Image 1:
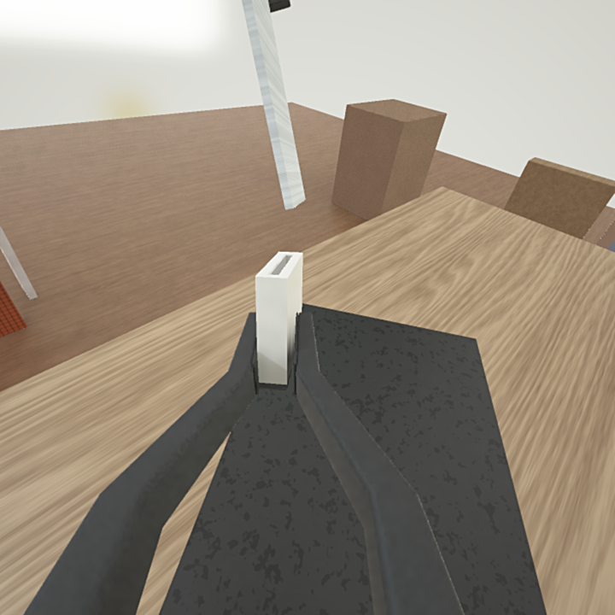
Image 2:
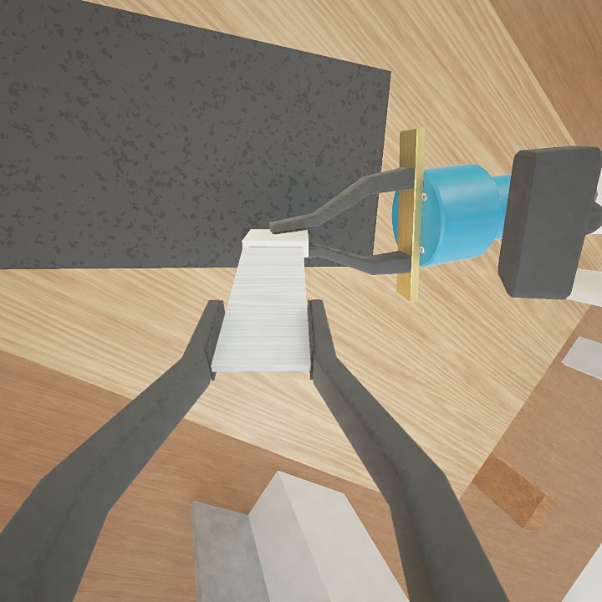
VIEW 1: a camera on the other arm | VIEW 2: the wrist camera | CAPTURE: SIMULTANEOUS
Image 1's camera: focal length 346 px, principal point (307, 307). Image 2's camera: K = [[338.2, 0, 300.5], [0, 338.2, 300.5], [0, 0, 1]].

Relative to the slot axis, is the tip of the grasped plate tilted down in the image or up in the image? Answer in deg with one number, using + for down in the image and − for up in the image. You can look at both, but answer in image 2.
-12

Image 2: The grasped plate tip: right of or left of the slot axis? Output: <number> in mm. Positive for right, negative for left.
+0.3

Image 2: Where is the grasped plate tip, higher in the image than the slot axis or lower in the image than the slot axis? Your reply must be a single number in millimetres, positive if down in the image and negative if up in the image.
-4.5

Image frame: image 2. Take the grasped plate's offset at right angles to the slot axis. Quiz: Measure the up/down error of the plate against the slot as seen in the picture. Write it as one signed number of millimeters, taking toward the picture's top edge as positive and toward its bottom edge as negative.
+4.5 mm

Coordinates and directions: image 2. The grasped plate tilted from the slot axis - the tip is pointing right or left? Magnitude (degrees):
left, 1°
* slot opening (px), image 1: (282, 262)
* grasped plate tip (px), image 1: (296, 204)
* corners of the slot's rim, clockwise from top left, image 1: (286, 253), (293, 254), (278, 274), (268, 274)
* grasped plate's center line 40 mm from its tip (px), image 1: (266, 51)
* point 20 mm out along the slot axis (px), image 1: (282, 198)
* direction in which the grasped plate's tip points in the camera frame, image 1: [0.19, 0.92, 0.34]
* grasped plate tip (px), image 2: (273, 248)
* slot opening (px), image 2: (275, 249)
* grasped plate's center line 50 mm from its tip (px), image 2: (267, 306)
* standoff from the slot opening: 18.5 mm
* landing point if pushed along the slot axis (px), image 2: (275, 241)
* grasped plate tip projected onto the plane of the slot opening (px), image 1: (295, 263)

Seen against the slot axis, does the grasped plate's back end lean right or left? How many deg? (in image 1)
left, 12°

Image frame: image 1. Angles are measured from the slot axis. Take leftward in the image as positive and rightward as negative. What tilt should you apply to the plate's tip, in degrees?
12°
